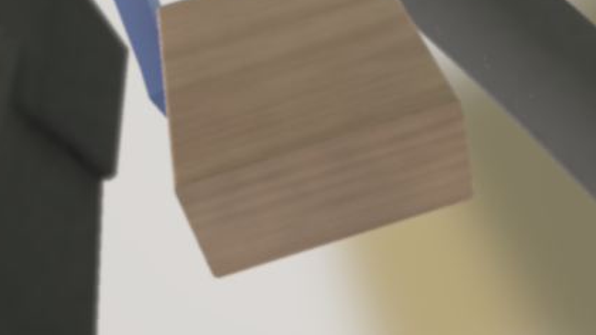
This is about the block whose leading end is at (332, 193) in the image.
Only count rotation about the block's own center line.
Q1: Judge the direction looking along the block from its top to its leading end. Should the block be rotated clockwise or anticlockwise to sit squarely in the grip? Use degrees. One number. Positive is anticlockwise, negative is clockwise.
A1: -16

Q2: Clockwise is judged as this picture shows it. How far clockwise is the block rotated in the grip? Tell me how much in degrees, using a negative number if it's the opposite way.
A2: +16

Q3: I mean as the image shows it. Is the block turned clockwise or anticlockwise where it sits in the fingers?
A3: Clockwise

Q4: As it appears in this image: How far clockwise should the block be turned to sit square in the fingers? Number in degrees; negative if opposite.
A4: -16
